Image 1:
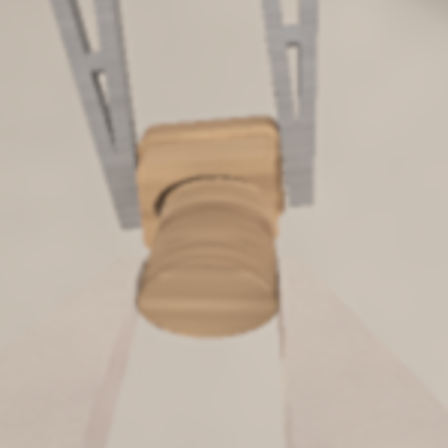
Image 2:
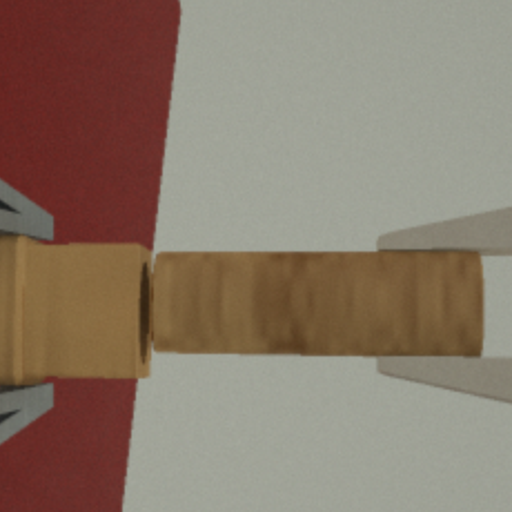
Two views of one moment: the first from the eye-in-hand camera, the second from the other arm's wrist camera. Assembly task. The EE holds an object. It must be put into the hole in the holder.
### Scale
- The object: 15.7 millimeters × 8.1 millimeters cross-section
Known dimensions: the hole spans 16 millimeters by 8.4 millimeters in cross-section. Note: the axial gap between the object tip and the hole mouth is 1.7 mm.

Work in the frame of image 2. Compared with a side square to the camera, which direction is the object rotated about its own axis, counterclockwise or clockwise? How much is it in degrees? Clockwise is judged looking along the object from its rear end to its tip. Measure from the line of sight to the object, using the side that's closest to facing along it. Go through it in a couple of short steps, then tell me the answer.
Across its tip, its midline runs from [153, 351] to [157, 253]
Square to the camera, that would run from [155, 352] to [156, 252]
So it's rolled about 9° clockwise
So: Clockwise, 9 degrees
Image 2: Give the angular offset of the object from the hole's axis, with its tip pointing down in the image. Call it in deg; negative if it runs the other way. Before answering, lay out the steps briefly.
Tip at [155, 302]
30 mm back along its center line: [355, 303]
If it were straight, that would be at [355, 303]
The difference has a component of 0.0 px down in the image
At about 6.77 px/mm, that's 0.0 / 6.77 = 0.0 mm
Its rear end leans asin(0.0 / 30) = 0° that way
So: 0
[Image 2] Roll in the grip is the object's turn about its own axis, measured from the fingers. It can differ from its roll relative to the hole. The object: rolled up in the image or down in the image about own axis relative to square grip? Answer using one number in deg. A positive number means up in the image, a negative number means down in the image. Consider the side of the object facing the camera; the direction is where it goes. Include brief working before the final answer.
Across its tip, its midline runs from [153, 351] to [157, 253]
Square in the fingers, that would run from [153, 351] to [157, 253]
So it's rolled about 0°
So: 0
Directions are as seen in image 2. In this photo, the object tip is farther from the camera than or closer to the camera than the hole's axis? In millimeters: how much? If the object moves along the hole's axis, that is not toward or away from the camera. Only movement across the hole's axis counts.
0.0 mm
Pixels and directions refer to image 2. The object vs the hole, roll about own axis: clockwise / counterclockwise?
Clockwise
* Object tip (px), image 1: [218, 204]
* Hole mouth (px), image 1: [207, 203]
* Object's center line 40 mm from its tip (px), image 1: [209, 284]
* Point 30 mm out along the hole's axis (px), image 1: [199, 258]
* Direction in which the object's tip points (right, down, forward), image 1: [0.01, -0.25, 0.97]
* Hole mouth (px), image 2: [144, 312]
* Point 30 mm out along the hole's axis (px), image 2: [343, 314]
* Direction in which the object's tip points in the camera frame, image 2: [-0.98, -0.01, 0.20]
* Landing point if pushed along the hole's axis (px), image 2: [144, 302]
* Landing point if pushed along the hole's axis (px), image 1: [219, 202]
